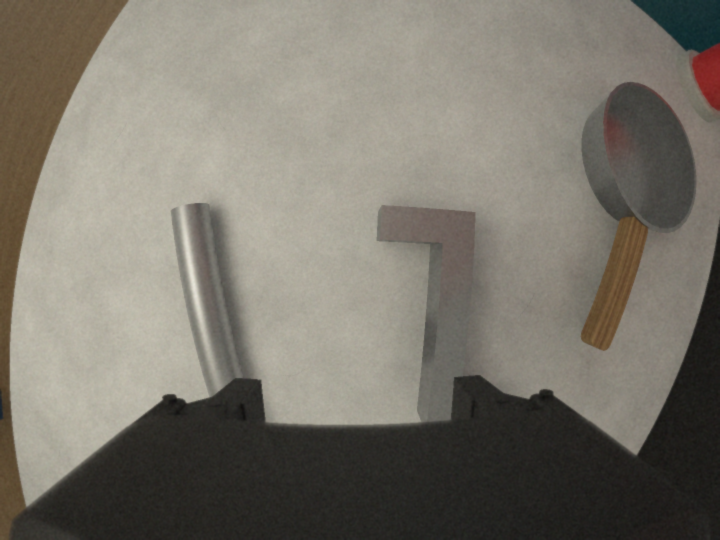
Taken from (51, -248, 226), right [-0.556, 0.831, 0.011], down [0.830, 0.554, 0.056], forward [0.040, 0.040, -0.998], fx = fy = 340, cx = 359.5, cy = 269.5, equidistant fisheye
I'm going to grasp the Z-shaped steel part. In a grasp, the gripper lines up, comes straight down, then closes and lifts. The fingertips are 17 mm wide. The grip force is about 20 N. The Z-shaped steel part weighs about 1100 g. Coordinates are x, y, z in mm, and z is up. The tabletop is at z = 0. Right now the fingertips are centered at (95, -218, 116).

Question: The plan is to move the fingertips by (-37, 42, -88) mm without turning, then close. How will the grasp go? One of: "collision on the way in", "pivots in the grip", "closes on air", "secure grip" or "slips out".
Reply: secure grip

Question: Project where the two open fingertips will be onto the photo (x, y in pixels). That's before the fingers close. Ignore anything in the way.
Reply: (393, 328) and (499, 323)

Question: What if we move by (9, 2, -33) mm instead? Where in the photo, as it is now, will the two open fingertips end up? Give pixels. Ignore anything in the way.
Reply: (275, 386) and (424, 385)

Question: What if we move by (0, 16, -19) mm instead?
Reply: (308, 402) and (469, 397)

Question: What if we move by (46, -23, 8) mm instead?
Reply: (161, 452) and (328, 471)

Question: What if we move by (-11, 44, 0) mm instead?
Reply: (382, 440) and (546, 421)
